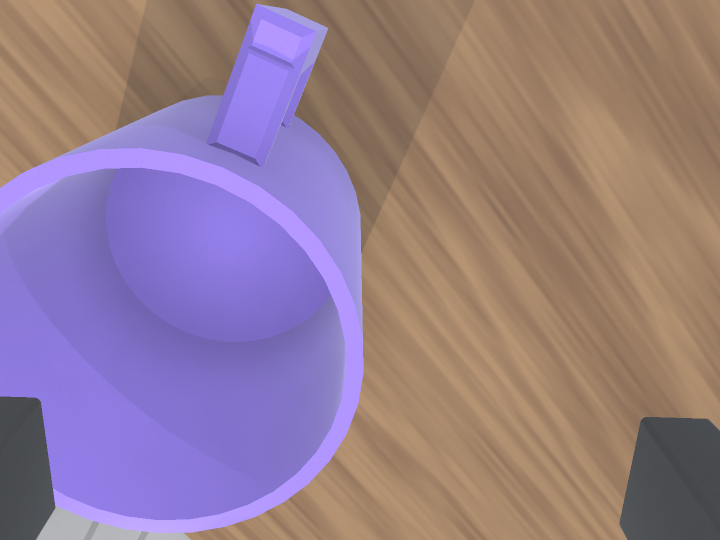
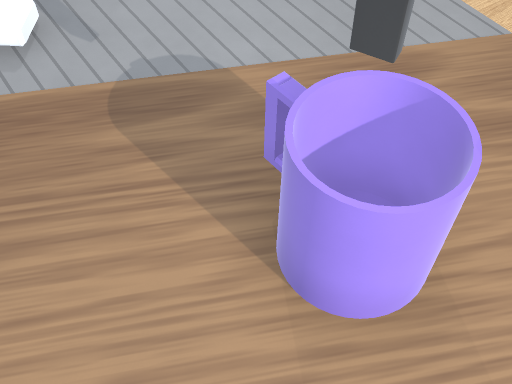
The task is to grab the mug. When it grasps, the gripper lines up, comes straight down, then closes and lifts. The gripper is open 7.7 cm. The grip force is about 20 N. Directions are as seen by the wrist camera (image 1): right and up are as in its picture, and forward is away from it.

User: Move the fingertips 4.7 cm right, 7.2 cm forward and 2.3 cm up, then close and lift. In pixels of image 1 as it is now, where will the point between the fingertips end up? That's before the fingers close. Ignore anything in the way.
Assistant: (547, 282)

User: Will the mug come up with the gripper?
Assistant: No
